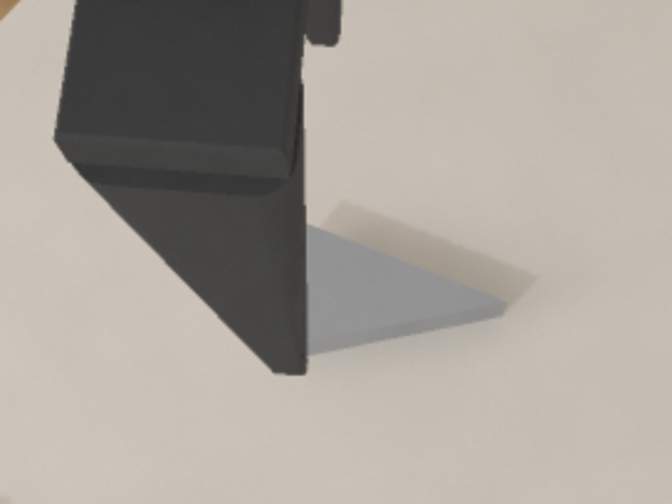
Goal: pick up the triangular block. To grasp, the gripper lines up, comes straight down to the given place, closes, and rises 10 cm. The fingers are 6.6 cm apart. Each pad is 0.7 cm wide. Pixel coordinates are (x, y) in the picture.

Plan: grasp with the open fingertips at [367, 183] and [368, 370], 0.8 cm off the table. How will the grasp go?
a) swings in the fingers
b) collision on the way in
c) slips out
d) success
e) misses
d
